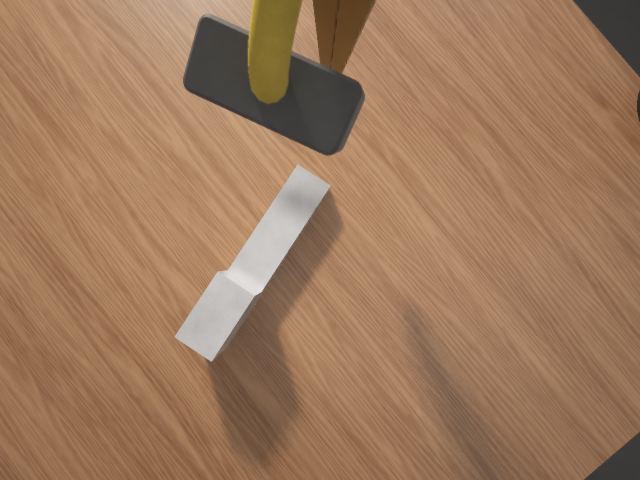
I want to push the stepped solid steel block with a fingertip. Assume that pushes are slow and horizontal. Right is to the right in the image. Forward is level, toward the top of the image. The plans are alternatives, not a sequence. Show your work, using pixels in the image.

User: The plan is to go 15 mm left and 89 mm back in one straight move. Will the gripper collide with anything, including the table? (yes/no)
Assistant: Path of the gripper's tip: [332, 76] to [308, 213]
Height above the table: 77 mm to 77 mm
Nothing is in the way.
Answer: no

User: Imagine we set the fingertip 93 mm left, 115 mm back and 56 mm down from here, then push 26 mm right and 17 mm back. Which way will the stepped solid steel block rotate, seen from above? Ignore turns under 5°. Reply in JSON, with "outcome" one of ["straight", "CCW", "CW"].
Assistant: Center of mass: [246, 277]
Path: [210, 254] to [243, 276]
The line of the push goes through the center of mass.
That leaves almost no lever to turn it.
Answer: {"outcome": "straight"}

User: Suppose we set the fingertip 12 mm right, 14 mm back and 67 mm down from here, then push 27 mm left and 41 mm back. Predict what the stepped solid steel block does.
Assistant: Center of mass: [246, 277]
Path: [343, 132] to [311, 182]
The line of the push goes through the center of mass.
That leaves almost no lever to turn it.
Answer: It slides along with almost no turn.

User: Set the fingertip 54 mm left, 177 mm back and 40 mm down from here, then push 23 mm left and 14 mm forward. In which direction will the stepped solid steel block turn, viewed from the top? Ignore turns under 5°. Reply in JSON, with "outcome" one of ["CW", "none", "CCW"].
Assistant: Center of mass: [246, 277]
Path: [257, 338] to [226, 319]
Looking along the push, its line passes 31 mm left of the center of mass.
Pushing on the left turns it clockwise.
Answer: {"outcome": "CW"}
